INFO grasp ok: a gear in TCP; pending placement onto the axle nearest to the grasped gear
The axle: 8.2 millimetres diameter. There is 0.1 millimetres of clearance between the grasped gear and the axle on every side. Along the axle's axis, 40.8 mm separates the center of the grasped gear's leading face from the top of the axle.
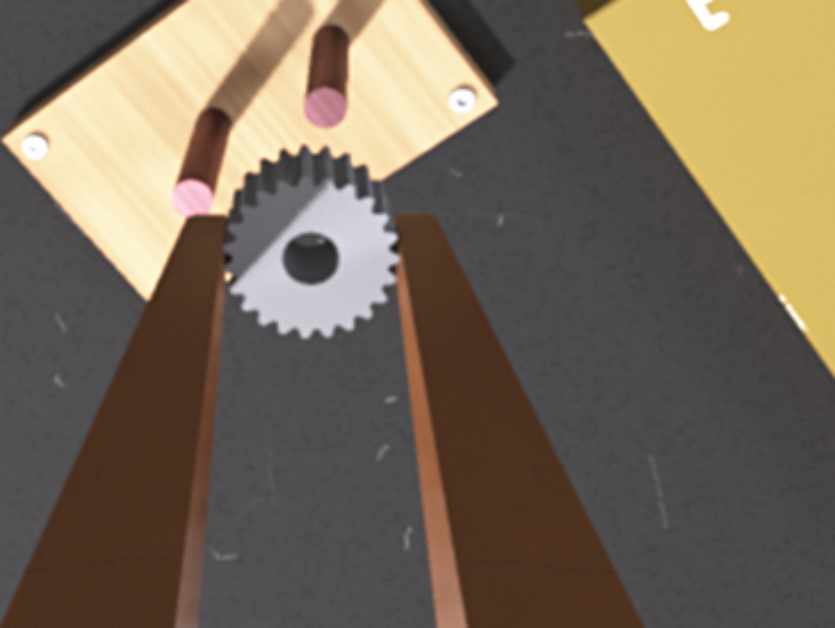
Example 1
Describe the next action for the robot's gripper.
Swing the gear's back end 3° left and 5° farther from the camera, pivoting on its leading end. Move the gear 1.0 mm right and 2.0 mm closer to the camera. Then slide it straight on.
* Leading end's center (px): (309, 221)
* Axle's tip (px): (325, 108)
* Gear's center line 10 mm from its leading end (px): (310, 248)
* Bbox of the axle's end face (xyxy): [303, 88, 347, 128]
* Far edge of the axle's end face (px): (323, 128)
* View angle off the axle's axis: 23°
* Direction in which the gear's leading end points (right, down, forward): [0.03, -0.28, 0.96]
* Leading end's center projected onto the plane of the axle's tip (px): (319, 118)
